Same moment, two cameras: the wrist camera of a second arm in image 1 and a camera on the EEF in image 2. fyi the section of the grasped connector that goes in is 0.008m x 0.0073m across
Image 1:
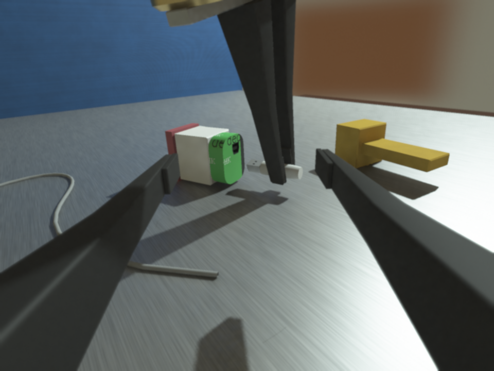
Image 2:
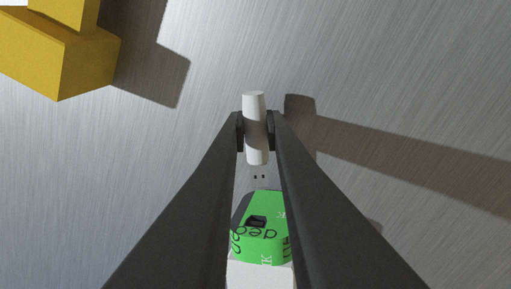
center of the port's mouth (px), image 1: x=235, y=148
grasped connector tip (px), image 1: x=249, y=165
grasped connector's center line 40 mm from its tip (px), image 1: x=296, y=172
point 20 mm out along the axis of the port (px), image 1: x=257, y=151
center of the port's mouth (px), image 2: x=256, y=221
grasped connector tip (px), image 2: x=259, y=183
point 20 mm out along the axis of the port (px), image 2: x=253, y=181
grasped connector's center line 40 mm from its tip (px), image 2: x=253, y=100
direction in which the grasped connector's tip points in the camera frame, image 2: [0.07, 0.93, 0.37]
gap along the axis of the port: 11.5 mm
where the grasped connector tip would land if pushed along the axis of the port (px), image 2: x=260, y=204
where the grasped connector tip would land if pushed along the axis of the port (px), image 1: x=237, y=163
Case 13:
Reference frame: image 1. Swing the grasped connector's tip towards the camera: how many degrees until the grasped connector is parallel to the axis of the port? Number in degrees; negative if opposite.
-1
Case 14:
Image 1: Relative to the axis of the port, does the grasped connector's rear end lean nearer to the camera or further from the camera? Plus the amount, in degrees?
further, 1 degree
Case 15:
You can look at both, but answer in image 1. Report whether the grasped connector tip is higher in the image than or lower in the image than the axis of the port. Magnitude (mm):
lower, 12.2 mm
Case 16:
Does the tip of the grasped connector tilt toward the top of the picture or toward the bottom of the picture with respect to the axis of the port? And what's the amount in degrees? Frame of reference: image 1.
down, 1 degree
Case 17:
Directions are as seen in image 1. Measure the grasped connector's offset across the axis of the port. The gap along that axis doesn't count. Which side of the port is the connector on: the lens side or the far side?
the far side
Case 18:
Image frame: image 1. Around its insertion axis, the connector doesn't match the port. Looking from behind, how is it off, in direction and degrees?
Counter-clockwise by 14°
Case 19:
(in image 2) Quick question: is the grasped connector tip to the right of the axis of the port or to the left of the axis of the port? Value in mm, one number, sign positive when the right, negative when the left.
2.7
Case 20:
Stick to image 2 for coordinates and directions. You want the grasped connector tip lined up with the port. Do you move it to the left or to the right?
left
